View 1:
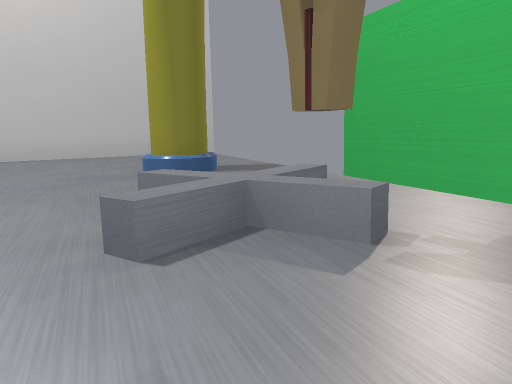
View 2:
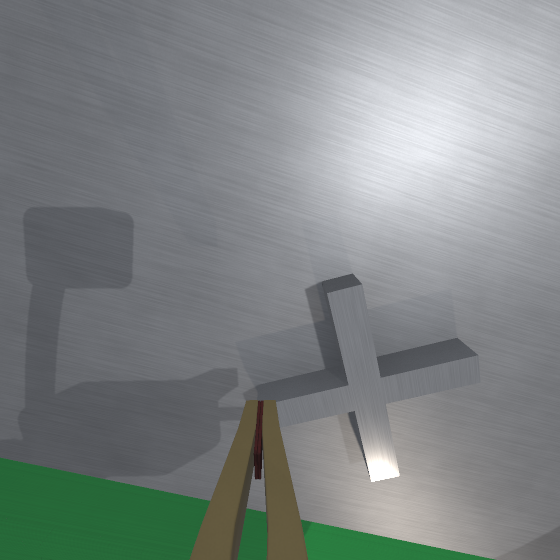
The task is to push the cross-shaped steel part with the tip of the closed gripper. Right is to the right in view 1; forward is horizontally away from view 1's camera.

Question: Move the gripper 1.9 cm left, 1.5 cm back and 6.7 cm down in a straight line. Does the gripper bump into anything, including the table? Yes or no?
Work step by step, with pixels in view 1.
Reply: Path of the gripper's tip: (322, 110) to (275, 299)
Height above the table: 5.5 cm to -1.2 cm
After 5.9 cm, a finger hits the table at (265, 270).
Answer: Yes
